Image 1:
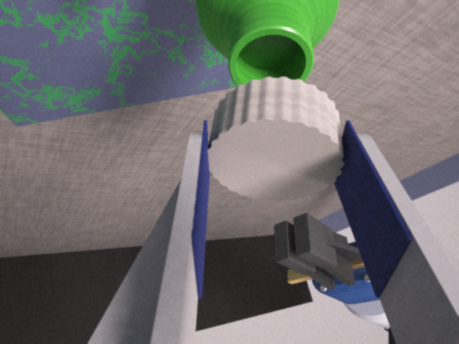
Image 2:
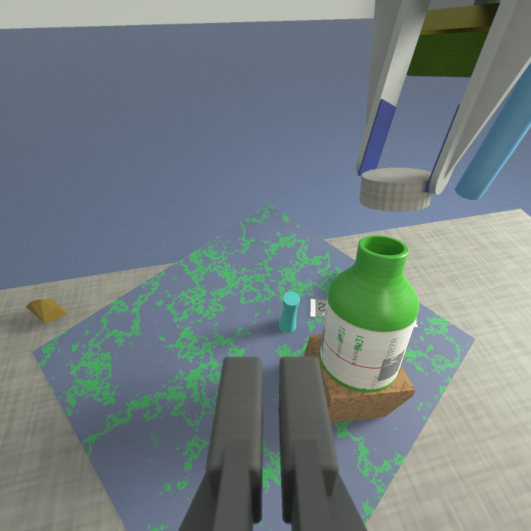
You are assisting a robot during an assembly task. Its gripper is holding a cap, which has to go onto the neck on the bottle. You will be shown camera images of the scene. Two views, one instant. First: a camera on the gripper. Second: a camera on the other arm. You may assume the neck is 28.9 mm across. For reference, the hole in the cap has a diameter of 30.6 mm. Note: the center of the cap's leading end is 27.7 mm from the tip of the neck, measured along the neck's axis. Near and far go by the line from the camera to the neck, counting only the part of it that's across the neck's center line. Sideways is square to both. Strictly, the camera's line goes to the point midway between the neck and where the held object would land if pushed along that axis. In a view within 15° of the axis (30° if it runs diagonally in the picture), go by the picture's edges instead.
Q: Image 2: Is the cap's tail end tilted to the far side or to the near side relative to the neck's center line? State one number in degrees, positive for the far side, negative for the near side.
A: 2
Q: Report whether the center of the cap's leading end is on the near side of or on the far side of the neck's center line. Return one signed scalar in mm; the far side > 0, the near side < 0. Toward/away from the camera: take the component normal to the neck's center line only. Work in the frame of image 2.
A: 0.0
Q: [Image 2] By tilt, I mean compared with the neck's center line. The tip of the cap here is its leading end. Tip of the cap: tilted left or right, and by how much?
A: Right by 4°
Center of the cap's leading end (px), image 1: (274, 126)
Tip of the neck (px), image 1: (270, 66)
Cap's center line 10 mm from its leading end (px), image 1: (273, 153)
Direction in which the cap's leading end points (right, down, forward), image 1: [0.11, -0.81, 0.58]
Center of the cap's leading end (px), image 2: (393, 201)
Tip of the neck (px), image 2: (383, 245)
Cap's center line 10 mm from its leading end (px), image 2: (395, 183)
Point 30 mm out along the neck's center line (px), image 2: (394, 197)
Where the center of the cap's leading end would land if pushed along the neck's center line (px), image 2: (383, 245)
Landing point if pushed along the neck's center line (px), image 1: (270, 66)
